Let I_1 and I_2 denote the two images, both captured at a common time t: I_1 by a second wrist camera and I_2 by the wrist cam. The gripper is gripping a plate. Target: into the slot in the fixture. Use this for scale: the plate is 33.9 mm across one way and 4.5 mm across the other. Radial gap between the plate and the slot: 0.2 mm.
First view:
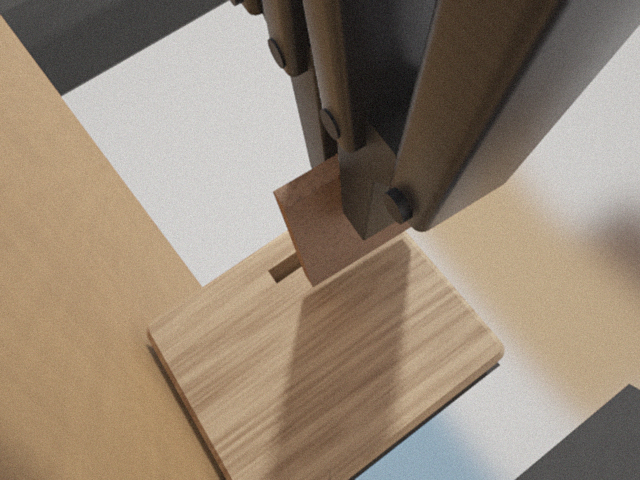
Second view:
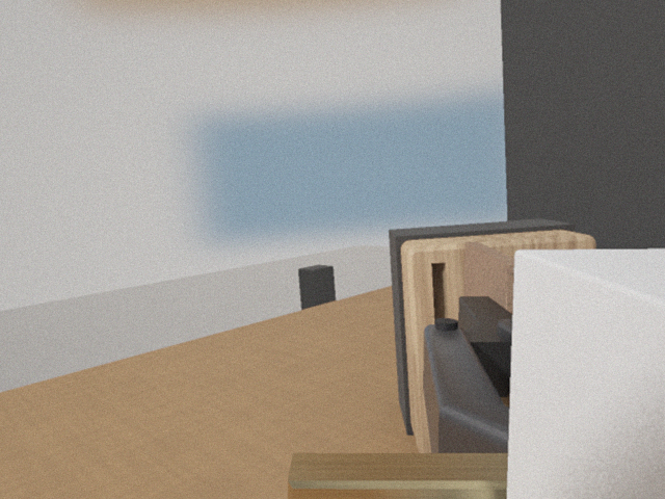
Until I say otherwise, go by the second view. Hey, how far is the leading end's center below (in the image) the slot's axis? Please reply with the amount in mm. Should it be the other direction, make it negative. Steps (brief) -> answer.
Leading end at (470,290), slot at (440,310)
Gap along the axis ≈ 4.1 mm
Pushed straight in, it lands at (467,288)
Its miss has a component of 22.2 px up in the image
Scale that way ≈ 2.77 px/mm
Offset = 22.2 / 2.77 = 8.0 mm
So: -8.0
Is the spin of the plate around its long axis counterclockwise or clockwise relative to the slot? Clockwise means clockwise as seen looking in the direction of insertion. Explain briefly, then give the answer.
Across its leading end, its midline runs from (469,338) to (471,242)
Matched to the slot, that would run from (472,338) to (468,242)
So it's rolled about 4° clockwise
So: clockwise
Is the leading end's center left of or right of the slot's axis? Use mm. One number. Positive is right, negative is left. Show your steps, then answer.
Leading end at (470,290), slot at (440,310)
Gap along the axis ≈ 4.1 mm
Pushed straight in, it lands at (467,288)
Its miss has a component of 26.2 px right
Scale that way ≈ 2.84 px/mm
Offset = 26.2 / 2.84 = 9.2 mm
So: 9.2
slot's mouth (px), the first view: (320,244)
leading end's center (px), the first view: (359,250)
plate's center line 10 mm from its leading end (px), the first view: (359,236)
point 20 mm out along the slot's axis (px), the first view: (313,215)
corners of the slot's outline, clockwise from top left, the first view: (267,270), (361,206), (371,218), (276,283)
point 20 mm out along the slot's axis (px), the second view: (452,325)
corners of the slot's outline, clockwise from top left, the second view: (431,263), (445,262), (450,356), (436,357)
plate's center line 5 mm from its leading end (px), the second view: (473,293)
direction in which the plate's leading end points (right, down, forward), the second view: [0.04, -0.13, 0.99]
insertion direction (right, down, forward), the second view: [0.03, -0.12, 0.99]
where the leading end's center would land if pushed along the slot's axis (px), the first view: (360,255)
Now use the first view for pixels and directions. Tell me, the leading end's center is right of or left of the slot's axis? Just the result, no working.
right
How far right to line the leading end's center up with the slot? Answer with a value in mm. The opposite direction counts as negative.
-11.2
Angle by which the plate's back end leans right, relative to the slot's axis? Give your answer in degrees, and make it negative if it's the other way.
-1
